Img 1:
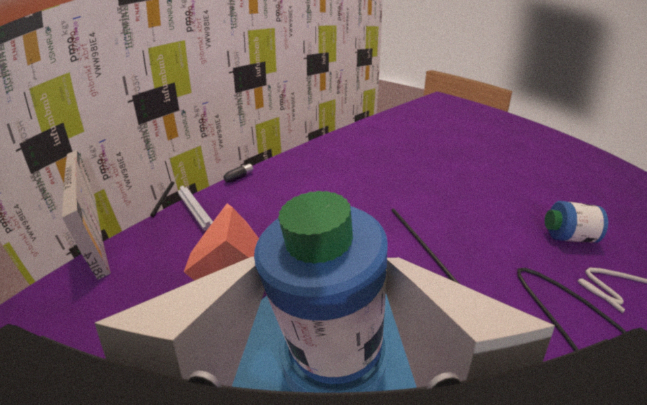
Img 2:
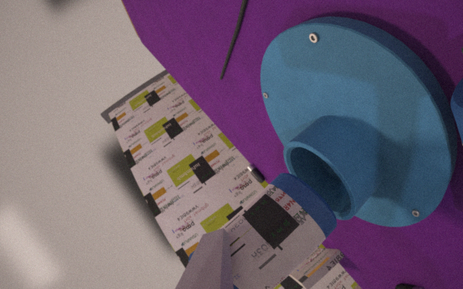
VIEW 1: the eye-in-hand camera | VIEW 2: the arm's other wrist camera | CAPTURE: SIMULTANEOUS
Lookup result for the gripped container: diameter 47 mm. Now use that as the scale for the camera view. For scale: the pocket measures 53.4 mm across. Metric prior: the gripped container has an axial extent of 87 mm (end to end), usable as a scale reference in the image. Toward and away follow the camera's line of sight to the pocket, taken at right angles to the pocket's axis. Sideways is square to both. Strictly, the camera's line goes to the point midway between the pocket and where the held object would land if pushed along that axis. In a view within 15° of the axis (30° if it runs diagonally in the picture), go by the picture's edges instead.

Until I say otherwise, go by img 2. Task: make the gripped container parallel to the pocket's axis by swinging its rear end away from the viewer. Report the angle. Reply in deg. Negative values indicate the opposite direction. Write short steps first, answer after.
If it were straight, the gripped container would be seen about 71° from end-on
It's seen about 76° from end-on
Its rear end leans 76 - 71 = 5° away from the viewer, so its leading end points toward the viewer
Final answer: -5
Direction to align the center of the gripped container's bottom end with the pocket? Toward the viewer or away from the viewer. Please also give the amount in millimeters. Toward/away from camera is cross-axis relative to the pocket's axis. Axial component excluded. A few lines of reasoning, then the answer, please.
Img 2: leading end at (309, 199), pocket at (316, 183)
Img 1: leading end at (337, 344), pocket at (335, 344)
Let g be the gap along the axis, d the offset away from img 2's camera, and s the offset downward in img 2
s ≈ 4.2 mm
In img 2 it looks 9.3 mm out along the axis: 0.92 g + 0.39 d - 0.01 s = 9.3
In img 1 it looks 1.0 mm across the axis (right is positive): -0.75 d - 0.66 s = 1.0
Solving: g = 12.3 mm, d = -5.0 mm
Final answer: away, 5.0 mm
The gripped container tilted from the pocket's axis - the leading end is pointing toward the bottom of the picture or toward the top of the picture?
up
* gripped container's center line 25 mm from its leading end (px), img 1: (332, 319)
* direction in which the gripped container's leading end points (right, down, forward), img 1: [0.12, 0.82, 0.56]
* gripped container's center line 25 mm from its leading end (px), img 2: (279, 229)
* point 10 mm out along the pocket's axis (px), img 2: (305, 193)
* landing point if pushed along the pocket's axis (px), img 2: (323, 186)
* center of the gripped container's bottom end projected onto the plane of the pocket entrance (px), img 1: (336, 354)
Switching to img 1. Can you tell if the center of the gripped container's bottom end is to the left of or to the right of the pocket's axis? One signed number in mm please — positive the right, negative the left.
+1.0
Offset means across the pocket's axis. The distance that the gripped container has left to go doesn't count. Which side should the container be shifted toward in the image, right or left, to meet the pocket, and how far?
Left, 1.0 mm
